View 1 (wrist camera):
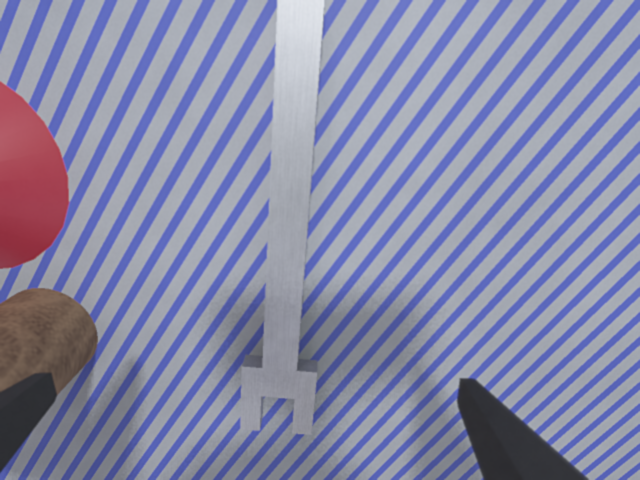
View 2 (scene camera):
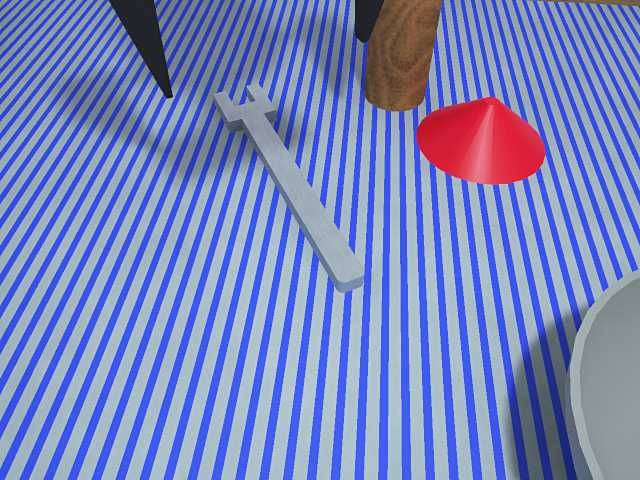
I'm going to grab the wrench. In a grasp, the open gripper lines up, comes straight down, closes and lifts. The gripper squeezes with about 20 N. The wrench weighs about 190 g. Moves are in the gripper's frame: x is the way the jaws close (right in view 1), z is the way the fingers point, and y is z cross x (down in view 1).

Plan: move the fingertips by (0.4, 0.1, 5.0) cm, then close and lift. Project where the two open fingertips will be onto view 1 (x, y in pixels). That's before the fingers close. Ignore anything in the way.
(148, 300) and (427, 303)

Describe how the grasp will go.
The fingers miss it, and close on air.
